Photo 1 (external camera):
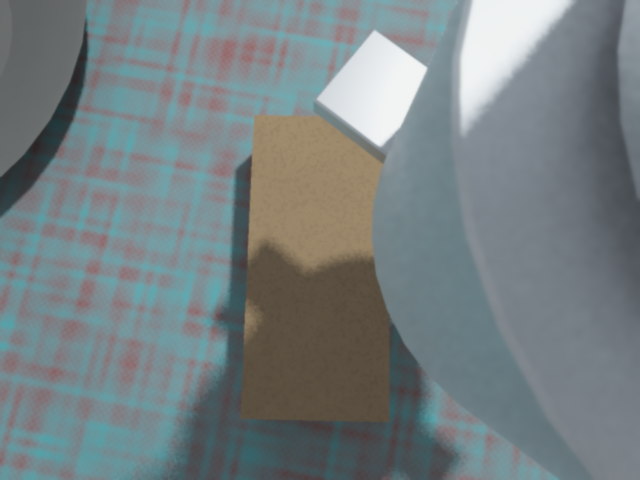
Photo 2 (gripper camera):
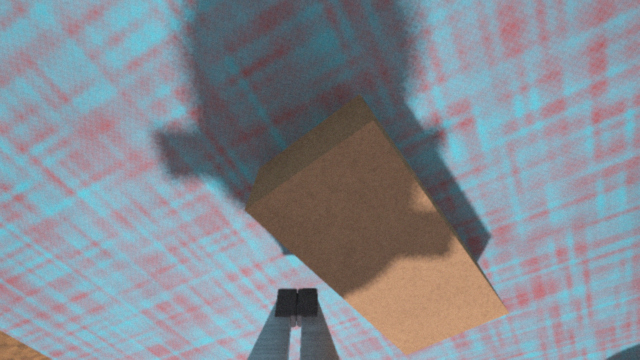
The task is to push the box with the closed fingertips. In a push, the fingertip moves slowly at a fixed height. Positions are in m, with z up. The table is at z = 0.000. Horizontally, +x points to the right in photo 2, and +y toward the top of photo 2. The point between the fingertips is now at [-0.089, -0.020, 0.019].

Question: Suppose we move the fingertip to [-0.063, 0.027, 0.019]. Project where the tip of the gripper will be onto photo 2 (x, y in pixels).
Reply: [359, 213]

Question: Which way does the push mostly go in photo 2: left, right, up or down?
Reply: up

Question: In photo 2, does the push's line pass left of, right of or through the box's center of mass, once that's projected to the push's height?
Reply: Left of it

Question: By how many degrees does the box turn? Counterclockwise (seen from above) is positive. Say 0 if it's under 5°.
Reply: -32

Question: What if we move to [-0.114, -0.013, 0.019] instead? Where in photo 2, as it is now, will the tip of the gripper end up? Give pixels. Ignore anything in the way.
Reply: [243, 284]

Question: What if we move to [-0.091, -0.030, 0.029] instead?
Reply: [294, 327]

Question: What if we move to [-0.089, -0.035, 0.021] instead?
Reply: [299, 317]

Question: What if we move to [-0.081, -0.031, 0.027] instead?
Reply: [315, 323]
